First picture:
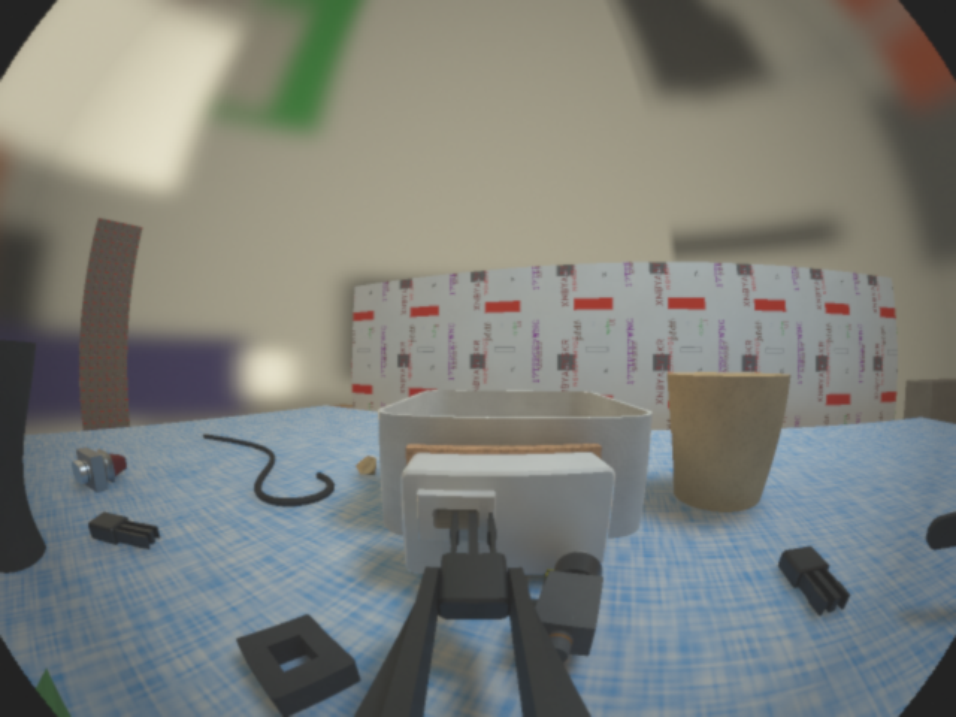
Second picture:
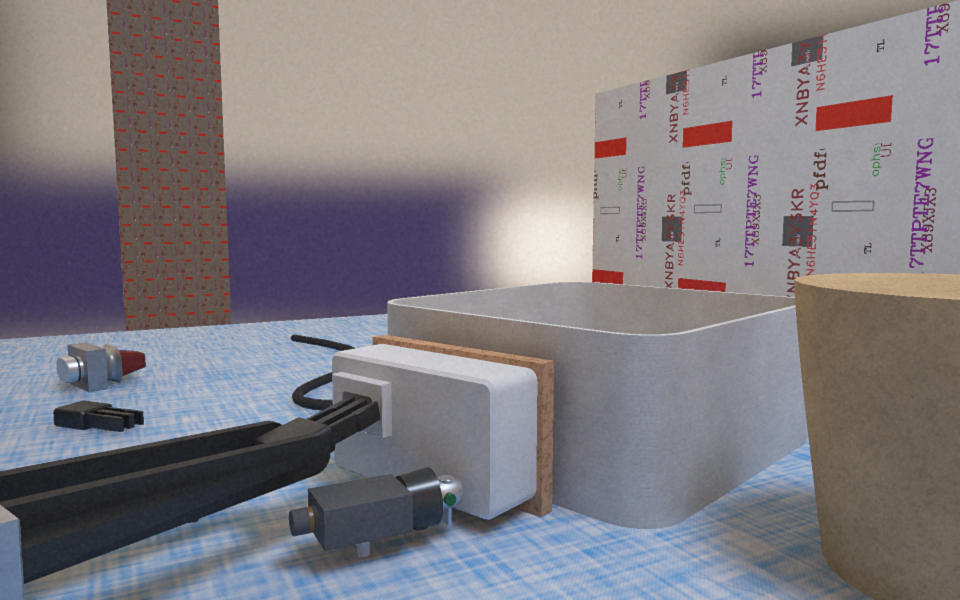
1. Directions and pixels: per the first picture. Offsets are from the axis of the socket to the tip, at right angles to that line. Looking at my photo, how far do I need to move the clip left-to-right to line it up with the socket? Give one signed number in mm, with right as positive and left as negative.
-6.5 mm
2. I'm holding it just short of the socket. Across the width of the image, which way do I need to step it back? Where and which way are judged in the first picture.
To the left.
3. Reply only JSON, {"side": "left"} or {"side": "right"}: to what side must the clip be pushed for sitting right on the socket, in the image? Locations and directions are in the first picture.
{"side": "left"}
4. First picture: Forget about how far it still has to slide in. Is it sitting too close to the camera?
Yes
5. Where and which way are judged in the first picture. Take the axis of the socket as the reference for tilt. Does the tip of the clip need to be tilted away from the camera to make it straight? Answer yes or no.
yes
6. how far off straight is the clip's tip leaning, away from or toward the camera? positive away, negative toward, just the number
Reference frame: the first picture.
-10.8°
